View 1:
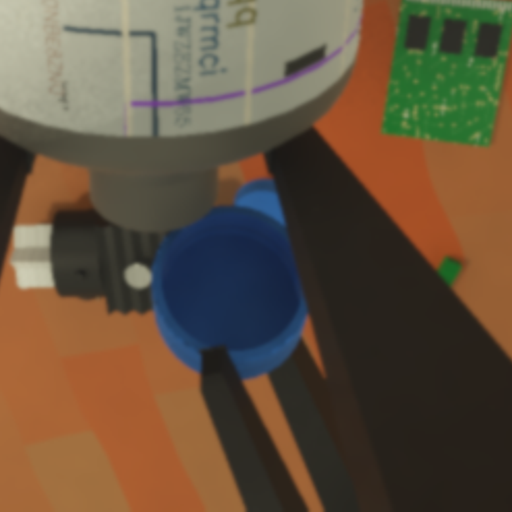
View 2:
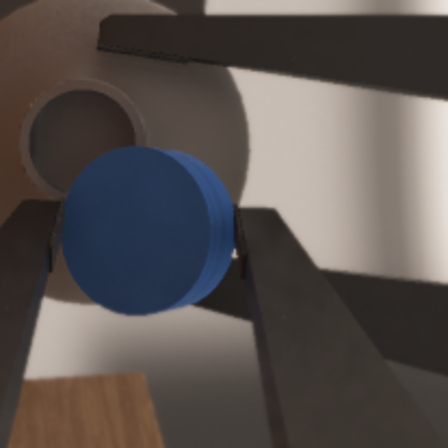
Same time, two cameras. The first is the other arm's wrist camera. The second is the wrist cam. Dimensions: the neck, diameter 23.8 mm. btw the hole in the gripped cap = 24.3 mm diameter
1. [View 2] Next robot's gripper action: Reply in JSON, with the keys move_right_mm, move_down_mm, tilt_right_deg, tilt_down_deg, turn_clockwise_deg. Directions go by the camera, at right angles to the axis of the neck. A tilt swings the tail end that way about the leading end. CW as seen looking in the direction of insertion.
{"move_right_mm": -14.6, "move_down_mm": -15.2, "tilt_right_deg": 26, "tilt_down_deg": 2, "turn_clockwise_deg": 0}
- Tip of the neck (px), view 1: (154, 191)
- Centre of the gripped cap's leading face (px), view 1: (231, 278)
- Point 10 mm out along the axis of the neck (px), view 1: (154, 233)
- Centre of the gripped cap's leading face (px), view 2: (162, 229)
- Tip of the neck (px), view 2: (82, 142)
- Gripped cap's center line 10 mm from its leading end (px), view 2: (136, 230)
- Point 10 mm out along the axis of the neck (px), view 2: (78, 141)
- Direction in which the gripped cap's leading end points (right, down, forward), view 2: [0.44, 0.10, 0.89]
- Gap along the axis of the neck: 6.1 mm
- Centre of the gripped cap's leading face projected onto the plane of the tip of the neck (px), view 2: (162, 226)
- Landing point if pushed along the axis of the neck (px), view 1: (232, 251)
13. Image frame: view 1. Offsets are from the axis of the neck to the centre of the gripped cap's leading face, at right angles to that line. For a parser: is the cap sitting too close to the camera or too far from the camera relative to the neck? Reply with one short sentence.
It is too close to the camera.
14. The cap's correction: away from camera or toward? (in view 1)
Away from the camera.
